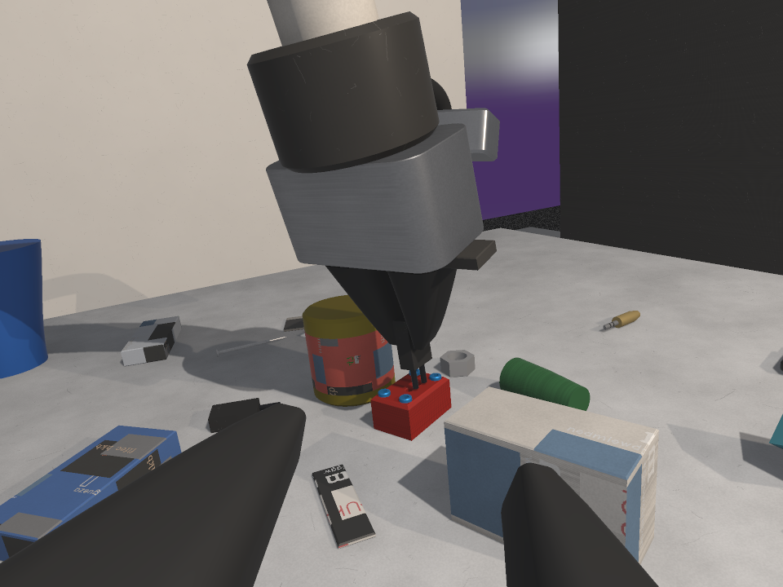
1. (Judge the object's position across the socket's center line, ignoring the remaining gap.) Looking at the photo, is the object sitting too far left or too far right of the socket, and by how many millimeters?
Too far right, 3.8 mm

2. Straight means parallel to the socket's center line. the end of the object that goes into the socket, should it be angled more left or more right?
left
